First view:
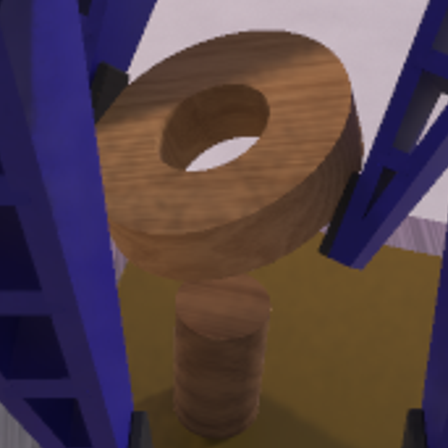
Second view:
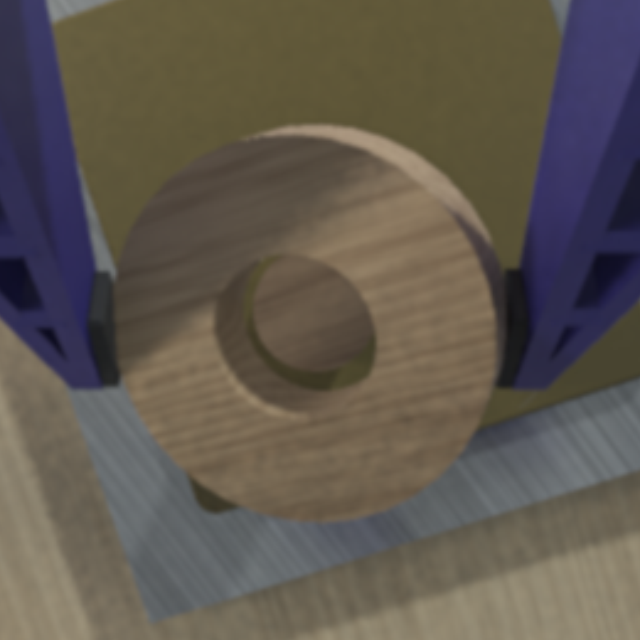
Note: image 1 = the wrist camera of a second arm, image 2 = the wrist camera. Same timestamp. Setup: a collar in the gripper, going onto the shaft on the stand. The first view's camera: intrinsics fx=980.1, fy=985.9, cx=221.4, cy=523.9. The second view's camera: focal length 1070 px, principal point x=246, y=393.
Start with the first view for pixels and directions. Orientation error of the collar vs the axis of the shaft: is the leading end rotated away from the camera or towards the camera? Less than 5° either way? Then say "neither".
neither
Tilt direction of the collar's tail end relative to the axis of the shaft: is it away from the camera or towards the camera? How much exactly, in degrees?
Towards, 3°
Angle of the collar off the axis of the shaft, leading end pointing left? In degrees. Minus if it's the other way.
-20
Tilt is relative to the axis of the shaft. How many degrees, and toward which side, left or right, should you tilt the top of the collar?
20 degrees, right
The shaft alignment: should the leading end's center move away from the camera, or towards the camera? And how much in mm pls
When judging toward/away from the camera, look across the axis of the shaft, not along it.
0.0 mm
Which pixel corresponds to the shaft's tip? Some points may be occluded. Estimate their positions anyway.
x=222, y=303
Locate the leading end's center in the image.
x=231, y=178
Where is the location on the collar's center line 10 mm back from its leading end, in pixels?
x=215, y=136
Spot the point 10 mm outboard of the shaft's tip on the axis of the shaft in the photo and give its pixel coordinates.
x=225, y=269
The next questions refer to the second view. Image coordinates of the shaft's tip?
x=315, y=309
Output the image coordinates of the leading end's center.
x=318, y=315
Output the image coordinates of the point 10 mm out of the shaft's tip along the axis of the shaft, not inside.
x=316, y=310
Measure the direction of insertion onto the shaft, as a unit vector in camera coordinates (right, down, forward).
[0.06, -0.11, 0.99]
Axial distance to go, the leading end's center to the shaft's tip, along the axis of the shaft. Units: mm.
33.8 mm
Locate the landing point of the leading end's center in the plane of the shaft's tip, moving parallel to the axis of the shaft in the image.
x=315, y=308
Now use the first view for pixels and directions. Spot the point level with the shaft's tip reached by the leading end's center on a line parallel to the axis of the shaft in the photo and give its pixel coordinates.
x=223, y=303
